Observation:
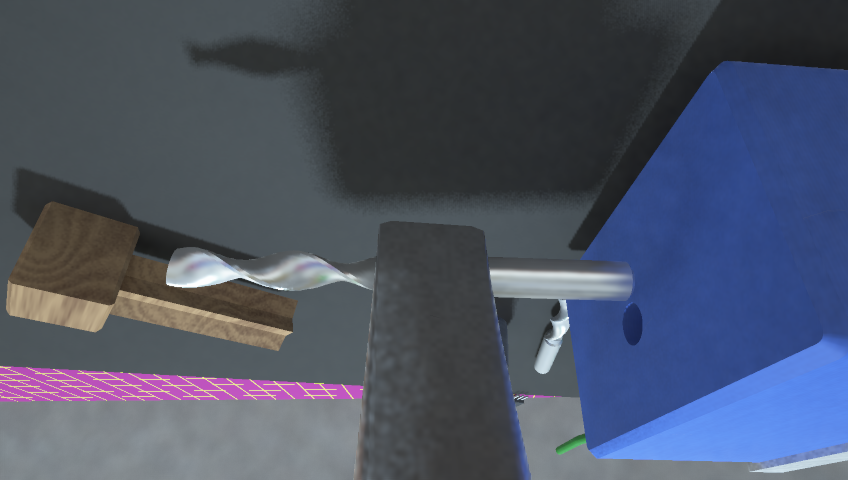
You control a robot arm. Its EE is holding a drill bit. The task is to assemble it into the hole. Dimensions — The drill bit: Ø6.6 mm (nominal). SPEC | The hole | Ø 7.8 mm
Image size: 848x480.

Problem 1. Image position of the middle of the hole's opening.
(632, 323)

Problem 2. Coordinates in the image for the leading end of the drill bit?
(627, 281)

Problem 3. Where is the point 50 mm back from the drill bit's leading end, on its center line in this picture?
(323, 271)

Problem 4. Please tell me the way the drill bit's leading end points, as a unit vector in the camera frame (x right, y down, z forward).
[1.00, 0.03, 0.03]

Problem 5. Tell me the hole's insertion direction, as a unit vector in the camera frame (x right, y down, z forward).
[1.00, 0.05, 0.06]

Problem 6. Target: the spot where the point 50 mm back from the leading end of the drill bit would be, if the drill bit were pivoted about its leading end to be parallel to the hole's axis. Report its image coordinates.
(322, 266)

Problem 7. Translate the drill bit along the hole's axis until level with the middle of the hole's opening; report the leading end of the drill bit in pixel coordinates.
(660, 282)

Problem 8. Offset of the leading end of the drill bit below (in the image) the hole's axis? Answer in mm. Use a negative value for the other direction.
-7.3

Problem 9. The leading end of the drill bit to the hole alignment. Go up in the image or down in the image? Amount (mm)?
Down, 7.3 mm

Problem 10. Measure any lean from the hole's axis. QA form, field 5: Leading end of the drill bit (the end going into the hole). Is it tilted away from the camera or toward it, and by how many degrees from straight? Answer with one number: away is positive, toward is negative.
-2°

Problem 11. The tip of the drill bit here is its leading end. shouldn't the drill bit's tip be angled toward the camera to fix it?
no

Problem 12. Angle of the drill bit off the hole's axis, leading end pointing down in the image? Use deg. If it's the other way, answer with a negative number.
-1

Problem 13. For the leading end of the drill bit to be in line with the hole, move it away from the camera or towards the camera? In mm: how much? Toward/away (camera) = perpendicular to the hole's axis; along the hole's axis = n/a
Away, 9.9 mm

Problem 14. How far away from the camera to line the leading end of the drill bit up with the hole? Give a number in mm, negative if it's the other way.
+9.9

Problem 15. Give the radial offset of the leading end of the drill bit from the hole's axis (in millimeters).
12.3 mm
